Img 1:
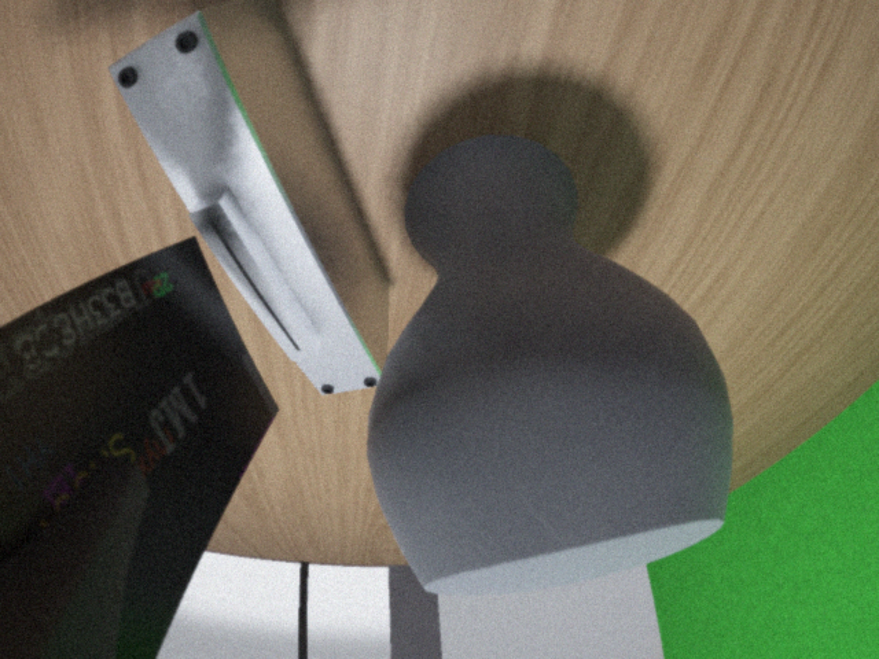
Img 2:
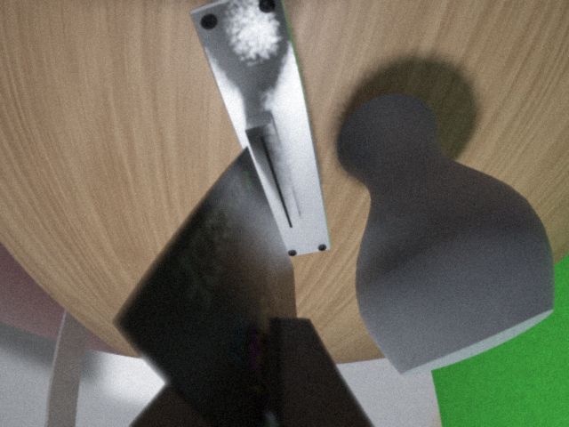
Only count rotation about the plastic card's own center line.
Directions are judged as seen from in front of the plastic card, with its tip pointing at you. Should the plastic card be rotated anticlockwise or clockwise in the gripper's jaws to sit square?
Anticlockwise
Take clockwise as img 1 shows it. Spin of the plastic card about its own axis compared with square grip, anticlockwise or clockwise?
Anticlockwise
